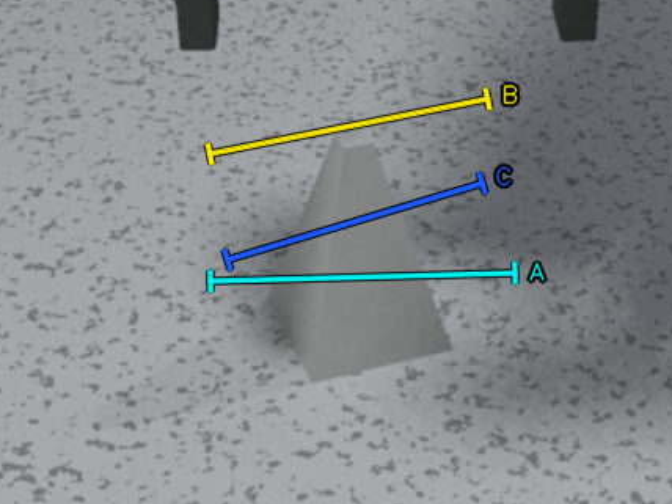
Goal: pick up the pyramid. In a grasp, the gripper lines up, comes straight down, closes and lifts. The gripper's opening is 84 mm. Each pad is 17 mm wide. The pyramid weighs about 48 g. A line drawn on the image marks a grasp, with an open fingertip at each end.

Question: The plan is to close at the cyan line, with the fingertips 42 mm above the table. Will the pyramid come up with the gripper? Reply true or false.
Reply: false
